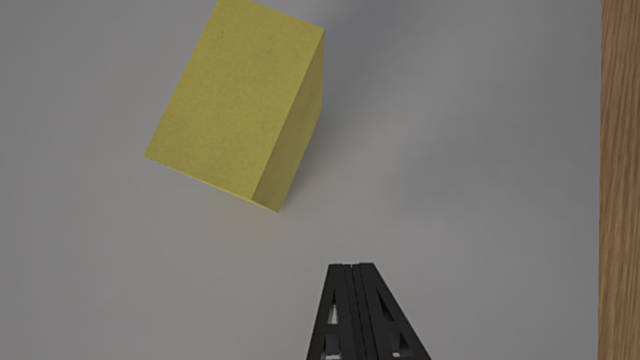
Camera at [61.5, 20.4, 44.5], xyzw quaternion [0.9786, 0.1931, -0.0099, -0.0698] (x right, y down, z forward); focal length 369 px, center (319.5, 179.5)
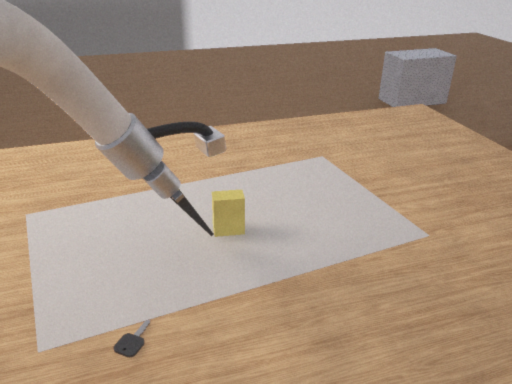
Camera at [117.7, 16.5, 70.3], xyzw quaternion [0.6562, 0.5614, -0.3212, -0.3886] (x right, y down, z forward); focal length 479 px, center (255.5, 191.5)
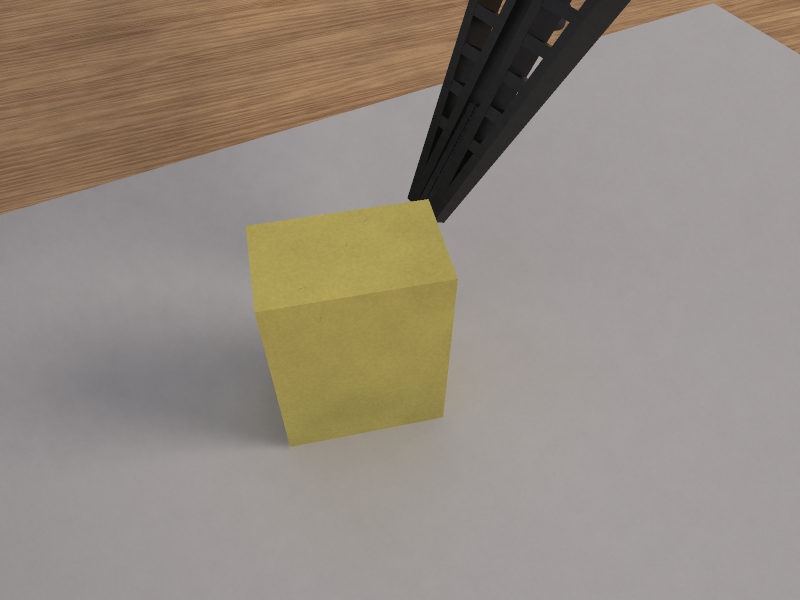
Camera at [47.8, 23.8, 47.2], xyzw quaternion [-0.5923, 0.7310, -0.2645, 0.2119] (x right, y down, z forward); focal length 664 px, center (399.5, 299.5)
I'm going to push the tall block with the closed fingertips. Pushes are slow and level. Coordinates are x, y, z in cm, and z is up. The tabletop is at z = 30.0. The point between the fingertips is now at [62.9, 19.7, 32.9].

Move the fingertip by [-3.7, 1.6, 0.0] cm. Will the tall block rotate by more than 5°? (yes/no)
yes
